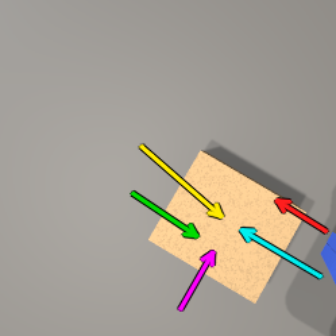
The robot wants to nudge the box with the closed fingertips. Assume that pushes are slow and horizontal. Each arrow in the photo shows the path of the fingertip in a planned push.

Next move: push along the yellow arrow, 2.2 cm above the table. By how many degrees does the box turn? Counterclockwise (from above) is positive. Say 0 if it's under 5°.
0
